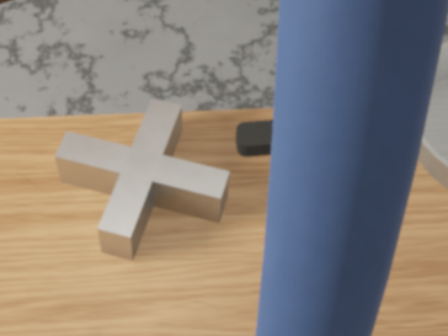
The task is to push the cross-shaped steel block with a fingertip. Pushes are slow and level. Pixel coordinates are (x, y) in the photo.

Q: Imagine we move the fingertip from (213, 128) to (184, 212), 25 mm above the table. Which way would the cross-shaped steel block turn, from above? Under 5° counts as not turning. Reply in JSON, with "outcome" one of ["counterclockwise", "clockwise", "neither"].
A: {"outcome": "clockwise"}
